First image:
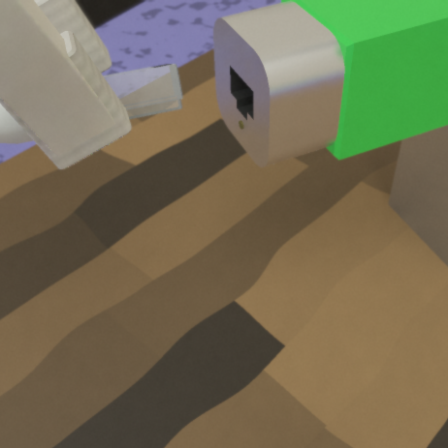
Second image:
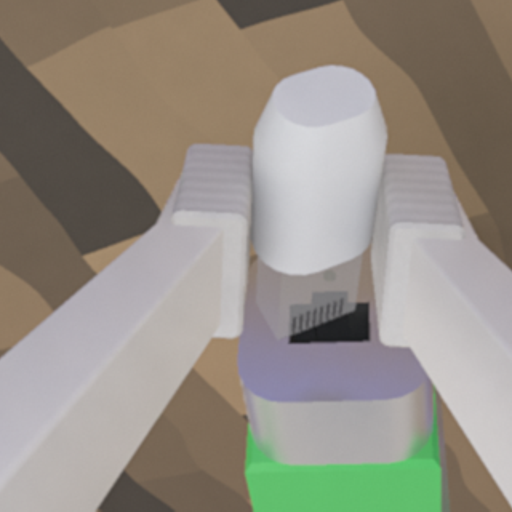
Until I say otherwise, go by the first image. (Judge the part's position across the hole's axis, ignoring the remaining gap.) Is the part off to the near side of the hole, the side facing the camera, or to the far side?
near
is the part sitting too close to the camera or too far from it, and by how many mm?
too close to the camera, 6.5 mm
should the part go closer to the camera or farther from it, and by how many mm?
farther from the camera, 6.5 mm
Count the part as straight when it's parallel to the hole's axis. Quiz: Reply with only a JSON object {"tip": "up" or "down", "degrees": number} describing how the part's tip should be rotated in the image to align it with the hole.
{"tip": "up", "degrees": 4}
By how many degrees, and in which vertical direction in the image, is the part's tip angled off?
4° down
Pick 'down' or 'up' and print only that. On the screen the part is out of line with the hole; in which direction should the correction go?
down
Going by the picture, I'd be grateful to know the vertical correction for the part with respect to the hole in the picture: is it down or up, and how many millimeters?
Down, 5.9 mm
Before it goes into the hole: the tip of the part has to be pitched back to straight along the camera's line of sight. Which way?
Away from the lens
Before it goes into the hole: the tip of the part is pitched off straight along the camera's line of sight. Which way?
Toward the lens
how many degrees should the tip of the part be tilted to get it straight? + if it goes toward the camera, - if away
-7°
